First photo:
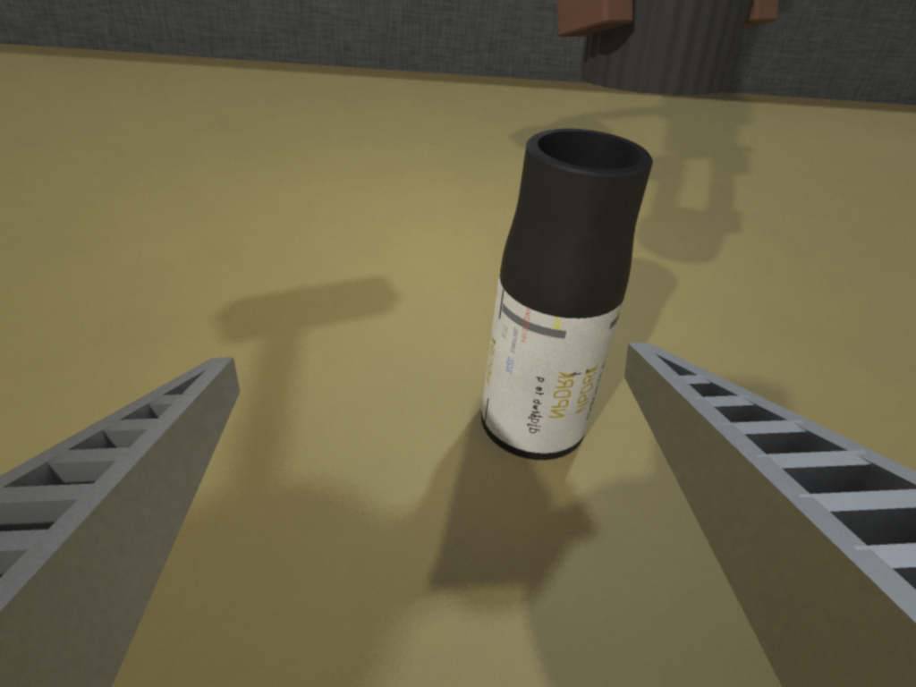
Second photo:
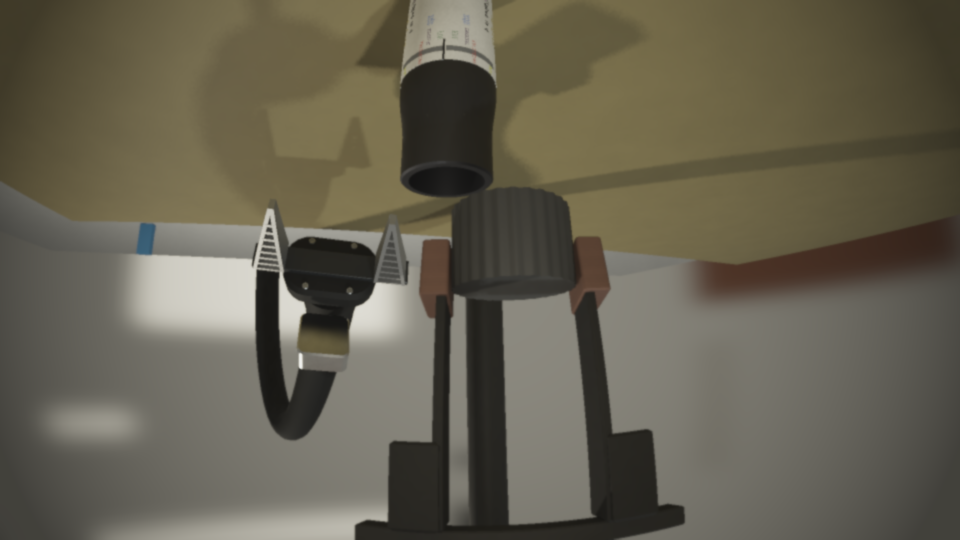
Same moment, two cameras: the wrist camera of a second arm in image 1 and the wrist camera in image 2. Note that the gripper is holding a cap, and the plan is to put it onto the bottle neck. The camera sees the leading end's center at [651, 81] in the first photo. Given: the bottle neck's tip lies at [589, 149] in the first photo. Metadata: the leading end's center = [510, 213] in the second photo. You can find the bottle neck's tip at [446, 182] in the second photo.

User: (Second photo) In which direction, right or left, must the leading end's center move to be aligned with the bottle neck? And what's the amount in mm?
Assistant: left, 22.9 mm
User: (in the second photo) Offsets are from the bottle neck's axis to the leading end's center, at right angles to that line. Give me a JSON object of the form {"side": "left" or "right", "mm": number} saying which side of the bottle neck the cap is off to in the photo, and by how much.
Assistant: {"side": "right", "mm": 22.9}
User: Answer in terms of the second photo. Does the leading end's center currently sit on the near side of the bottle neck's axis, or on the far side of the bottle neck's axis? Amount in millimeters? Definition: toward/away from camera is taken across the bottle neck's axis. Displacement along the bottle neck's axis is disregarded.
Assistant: near side, 7.4 mm
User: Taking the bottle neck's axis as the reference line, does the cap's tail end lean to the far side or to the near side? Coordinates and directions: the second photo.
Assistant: near side
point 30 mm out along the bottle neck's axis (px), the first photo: [614, 30]
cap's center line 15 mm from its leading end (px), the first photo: [663, 22]
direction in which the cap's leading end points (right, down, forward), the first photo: [-0.03, 0.84, 0.54]
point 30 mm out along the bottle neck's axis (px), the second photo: [446, 260]
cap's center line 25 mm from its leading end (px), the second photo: [513, 283]
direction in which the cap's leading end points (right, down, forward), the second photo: [-0.02, -0.97, 0.25]
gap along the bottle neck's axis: 15.1 mm
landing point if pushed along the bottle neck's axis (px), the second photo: [508, 173]
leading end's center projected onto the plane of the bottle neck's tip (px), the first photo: [638, 134]
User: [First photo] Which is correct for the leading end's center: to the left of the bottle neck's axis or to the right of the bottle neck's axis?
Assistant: right
